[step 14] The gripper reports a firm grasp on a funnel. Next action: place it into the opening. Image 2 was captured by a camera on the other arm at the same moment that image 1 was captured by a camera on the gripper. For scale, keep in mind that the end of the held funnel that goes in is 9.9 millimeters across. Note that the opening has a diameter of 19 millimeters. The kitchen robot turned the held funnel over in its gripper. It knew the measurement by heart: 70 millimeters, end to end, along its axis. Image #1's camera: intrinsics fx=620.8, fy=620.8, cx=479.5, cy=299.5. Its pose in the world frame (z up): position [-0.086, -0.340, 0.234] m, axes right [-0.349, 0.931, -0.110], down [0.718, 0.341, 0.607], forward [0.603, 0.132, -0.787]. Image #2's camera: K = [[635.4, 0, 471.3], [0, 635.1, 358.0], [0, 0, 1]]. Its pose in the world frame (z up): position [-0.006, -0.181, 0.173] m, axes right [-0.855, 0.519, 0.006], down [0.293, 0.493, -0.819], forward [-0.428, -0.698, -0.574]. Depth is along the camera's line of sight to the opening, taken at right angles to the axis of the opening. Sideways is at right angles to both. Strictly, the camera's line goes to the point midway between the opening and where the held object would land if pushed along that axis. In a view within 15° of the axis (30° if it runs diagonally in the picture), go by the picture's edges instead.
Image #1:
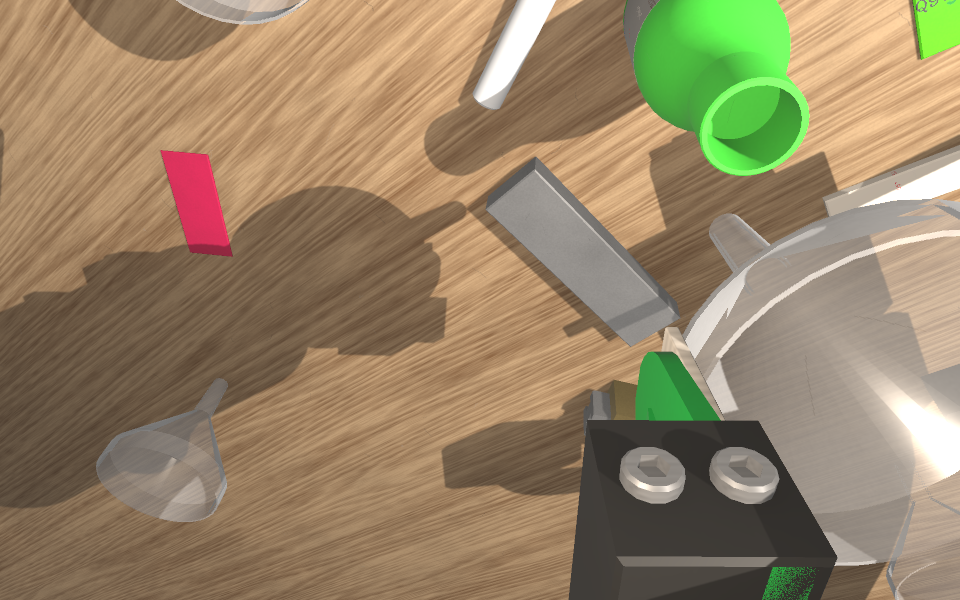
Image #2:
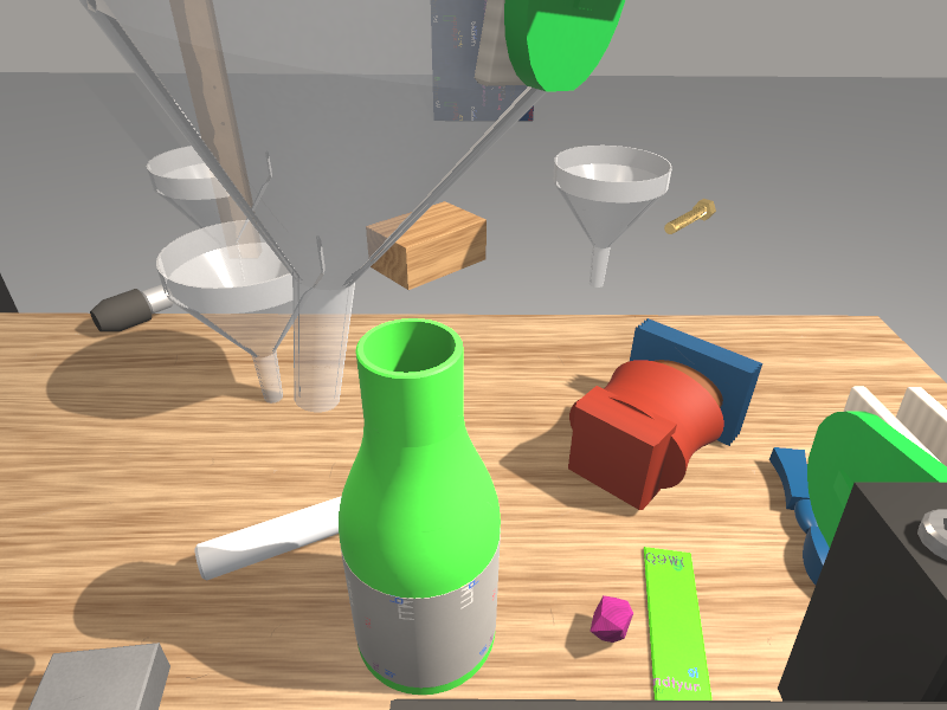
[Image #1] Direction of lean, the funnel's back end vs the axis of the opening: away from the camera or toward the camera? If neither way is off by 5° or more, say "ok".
ok
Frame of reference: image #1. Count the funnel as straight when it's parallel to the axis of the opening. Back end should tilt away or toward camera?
away
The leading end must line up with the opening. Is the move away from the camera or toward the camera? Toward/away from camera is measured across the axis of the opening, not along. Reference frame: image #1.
Toward
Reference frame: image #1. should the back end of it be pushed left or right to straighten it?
left
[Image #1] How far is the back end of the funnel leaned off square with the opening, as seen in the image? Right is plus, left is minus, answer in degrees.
10°
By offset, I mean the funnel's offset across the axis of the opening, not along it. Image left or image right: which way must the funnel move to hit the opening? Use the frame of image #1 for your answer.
Image right
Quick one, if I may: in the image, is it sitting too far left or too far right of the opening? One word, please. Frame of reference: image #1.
left
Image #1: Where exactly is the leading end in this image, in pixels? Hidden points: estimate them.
[726, 229]
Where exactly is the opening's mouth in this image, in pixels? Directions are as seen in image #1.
[753, 129]
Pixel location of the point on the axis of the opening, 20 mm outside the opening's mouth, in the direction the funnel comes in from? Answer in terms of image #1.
[778, 171]
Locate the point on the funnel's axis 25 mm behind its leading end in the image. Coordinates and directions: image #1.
[767, 277]
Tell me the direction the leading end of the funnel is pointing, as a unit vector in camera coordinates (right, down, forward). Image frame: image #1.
[0.01, -0.49, 0.87]
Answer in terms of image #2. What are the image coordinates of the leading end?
[317, 398]
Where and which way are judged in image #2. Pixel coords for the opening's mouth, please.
[409, 345]
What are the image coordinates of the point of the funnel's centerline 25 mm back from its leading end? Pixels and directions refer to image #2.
[324, 273]
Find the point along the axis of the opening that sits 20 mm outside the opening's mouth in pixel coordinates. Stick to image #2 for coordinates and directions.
[404, 257]
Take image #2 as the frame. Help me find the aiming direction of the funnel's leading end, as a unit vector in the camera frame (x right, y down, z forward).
[-0.18, 0.84, 0.52]
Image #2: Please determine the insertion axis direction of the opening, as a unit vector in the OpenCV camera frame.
[-0.01, 0.82, 0.57]
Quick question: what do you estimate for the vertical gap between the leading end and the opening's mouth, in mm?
0.9
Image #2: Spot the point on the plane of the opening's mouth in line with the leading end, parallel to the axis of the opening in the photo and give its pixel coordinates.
[317, 402]
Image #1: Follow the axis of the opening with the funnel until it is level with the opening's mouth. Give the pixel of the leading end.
[725, 227]
